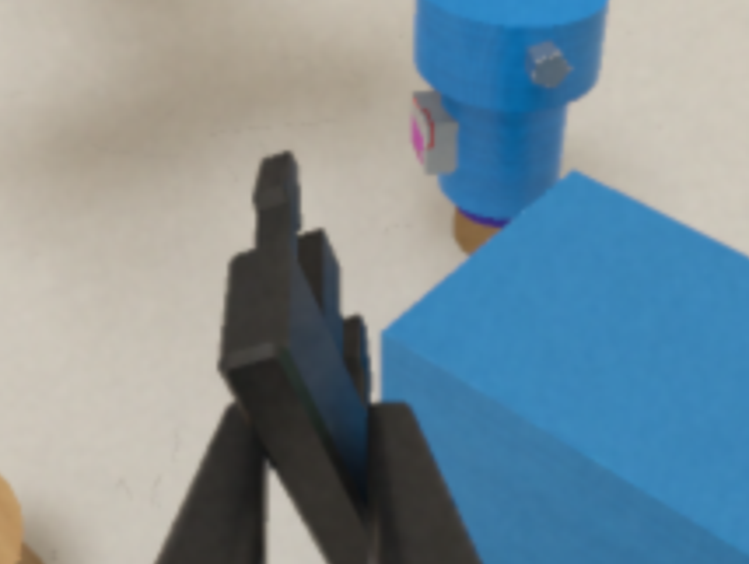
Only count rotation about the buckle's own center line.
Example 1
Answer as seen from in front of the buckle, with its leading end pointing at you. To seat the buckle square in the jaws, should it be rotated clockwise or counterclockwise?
counterclockwise
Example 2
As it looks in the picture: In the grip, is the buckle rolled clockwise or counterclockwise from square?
counterclockwise
